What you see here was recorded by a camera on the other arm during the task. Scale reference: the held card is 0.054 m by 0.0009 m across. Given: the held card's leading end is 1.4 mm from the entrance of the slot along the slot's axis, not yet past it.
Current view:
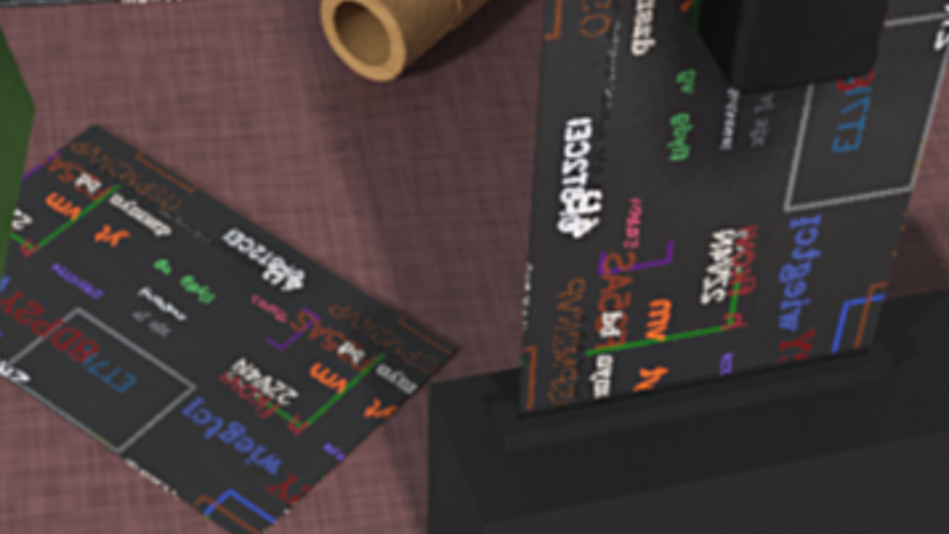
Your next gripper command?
It's lined up and straight, so slide it straight in.
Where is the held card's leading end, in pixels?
[698, 375]
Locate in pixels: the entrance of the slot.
[696, 382]
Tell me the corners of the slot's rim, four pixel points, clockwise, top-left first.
[523, 411], [860, 348], [863, 353], [526, 417]
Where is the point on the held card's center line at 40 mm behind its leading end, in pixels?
[737, 147]
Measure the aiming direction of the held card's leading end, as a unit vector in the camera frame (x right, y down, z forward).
[-0.05, 0.62, 0.79]
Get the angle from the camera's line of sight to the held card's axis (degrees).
47°
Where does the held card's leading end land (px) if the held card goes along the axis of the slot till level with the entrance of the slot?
[697, 382]
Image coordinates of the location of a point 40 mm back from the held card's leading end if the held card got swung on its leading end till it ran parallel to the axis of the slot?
[737, 146]
